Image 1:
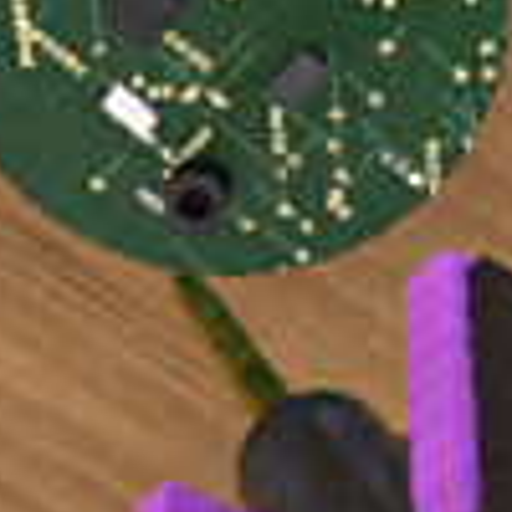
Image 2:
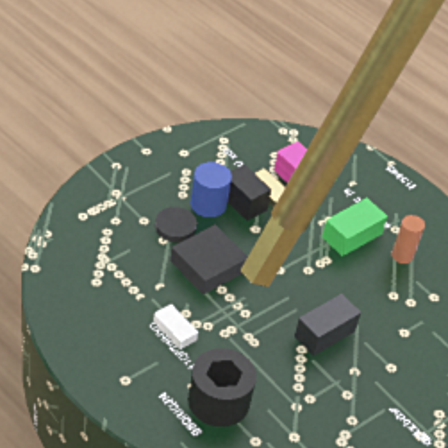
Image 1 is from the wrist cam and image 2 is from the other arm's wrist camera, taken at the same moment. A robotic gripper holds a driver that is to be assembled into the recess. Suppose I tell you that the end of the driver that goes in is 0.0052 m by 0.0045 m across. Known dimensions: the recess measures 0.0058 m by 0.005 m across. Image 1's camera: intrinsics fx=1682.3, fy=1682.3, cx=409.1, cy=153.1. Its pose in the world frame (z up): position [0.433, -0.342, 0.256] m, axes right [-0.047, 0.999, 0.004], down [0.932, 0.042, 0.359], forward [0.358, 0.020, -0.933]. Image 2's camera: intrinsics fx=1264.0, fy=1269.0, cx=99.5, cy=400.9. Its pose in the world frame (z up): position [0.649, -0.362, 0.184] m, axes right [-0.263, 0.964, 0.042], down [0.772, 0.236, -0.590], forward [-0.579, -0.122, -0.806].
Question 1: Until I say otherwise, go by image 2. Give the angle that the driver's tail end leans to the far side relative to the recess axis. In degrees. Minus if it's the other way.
+13
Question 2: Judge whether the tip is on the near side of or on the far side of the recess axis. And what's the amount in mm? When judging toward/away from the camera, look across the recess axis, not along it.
near side, 2 mm
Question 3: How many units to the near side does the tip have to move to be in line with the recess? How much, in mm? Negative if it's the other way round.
-2
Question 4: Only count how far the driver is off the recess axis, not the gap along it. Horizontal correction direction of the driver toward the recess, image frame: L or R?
L
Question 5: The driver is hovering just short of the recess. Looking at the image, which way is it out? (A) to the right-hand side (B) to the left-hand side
A
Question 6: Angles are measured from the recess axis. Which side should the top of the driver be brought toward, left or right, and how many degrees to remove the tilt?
Left, 16°
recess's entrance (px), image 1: (194, 204)
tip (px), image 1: (186, 287)
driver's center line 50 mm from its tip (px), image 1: (259, 389)
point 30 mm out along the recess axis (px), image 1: (167, 295)
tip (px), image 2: (256, 275)
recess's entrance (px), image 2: (224, 373)
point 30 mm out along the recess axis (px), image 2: (251, 236)
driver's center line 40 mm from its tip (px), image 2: (406, 21)
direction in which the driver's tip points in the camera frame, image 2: [-0.35, 0.67, 0.66]
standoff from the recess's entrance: 24 mm
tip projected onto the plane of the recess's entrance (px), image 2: (233, 383)
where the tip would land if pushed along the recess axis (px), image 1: (206, 214)
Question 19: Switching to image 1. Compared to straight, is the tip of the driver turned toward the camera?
No
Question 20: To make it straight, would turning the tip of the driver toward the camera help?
Yes
